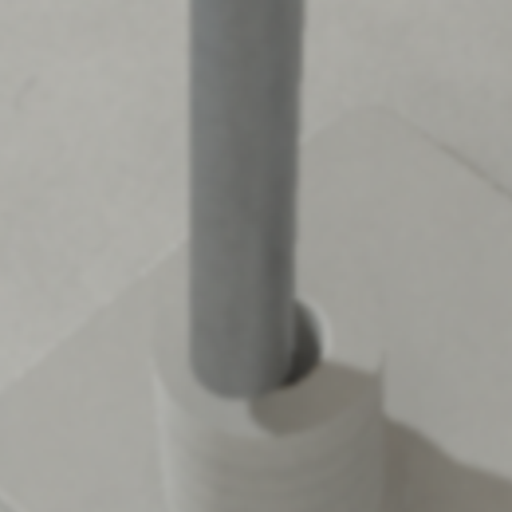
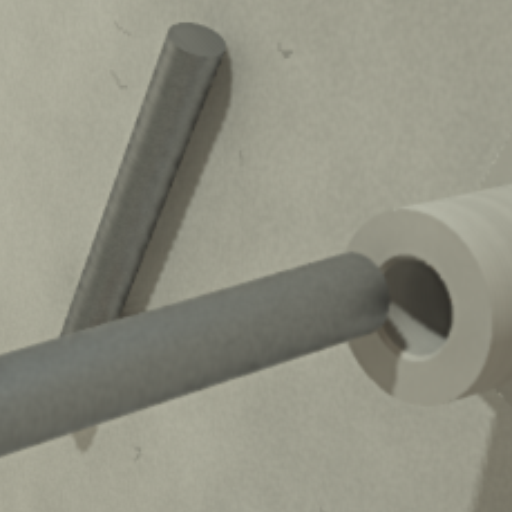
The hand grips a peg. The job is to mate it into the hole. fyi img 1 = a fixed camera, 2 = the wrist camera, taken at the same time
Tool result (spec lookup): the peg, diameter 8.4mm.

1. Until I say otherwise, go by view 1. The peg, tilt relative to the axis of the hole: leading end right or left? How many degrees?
left, 2.6°

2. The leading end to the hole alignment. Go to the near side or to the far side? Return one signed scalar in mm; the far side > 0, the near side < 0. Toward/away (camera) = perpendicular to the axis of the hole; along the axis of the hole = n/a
3.7

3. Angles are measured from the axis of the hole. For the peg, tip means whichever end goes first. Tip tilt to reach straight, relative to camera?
2.1° away from the camera.

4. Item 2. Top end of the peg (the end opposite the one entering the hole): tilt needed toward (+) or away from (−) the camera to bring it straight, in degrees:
2.1°
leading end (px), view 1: (240, 358)
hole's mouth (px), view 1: (268, 337)
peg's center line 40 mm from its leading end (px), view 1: (246, 29)
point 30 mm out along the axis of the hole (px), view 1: (257, 113)
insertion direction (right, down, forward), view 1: [-0.05, 0.69, 0.73]
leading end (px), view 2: (356, 293)
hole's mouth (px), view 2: (409, 308)
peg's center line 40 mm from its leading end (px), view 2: (23, 398)
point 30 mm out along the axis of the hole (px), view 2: (159, 372)
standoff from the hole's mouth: 2.8 mm
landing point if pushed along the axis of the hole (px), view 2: (377, 288)
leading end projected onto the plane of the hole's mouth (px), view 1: (241, 377)
